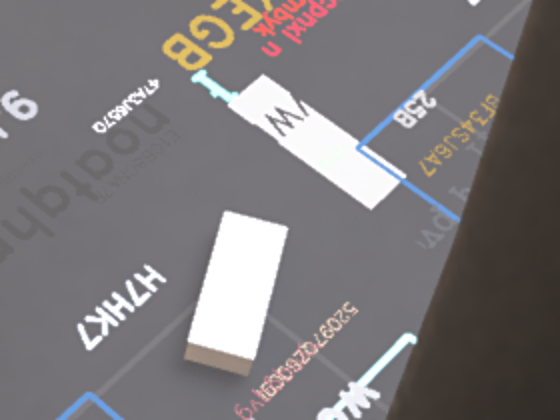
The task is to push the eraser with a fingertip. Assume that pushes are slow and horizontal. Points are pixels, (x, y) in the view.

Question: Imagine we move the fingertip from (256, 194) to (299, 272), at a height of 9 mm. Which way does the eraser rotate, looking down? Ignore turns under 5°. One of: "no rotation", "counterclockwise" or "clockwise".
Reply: clockwise
